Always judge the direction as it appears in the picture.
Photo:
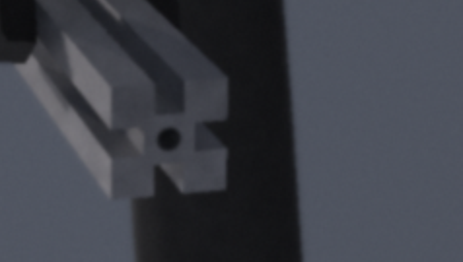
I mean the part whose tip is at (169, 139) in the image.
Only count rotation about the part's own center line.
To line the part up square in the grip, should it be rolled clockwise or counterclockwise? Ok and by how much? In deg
8° clockwise
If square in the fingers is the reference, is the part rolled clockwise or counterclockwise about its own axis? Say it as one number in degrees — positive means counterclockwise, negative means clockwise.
8
